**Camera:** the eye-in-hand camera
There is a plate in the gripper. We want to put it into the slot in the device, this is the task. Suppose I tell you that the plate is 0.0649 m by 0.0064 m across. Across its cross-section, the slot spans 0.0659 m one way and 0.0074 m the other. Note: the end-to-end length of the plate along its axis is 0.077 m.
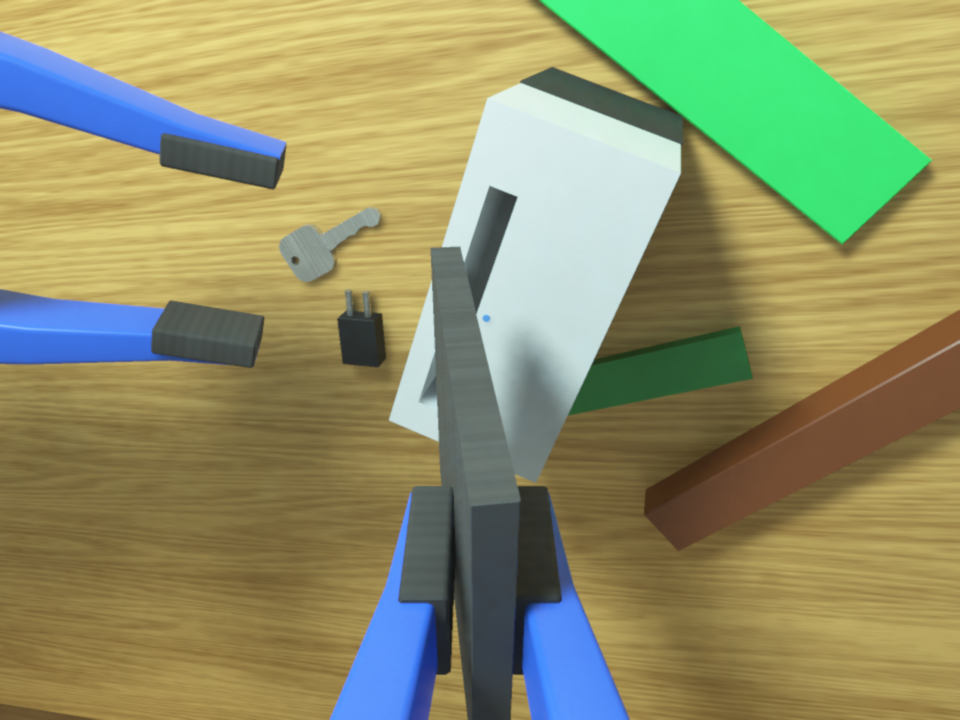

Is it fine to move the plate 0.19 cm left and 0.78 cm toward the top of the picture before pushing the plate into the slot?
No. Swing the plate's tail end 21° left and 7° toward the top of the picture, pivoting on its leading end. Turn it 18° clockwise, as seen from its tail end. Then make that move, and push it straight in.
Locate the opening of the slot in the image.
[463, 308]
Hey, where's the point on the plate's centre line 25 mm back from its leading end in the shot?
[459, 437]
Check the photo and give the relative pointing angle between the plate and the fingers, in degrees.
8
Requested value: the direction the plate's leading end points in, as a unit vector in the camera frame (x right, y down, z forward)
[-0.12, -0.55, 0.82]
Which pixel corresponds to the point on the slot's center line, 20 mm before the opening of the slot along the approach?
[441, 339]
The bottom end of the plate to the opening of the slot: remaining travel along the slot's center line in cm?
2.04 cm
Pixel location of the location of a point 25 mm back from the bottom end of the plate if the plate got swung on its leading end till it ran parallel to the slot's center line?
[415, 423]
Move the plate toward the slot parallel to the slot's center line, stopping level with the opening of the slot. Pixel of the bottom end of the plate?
[470, 336]
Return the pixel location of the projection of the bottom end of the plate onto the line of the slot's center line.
[440, 340]
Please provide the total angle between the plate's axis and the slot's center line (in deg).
23
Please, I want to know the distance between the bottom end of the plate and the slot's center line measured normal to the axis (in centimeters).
0.80
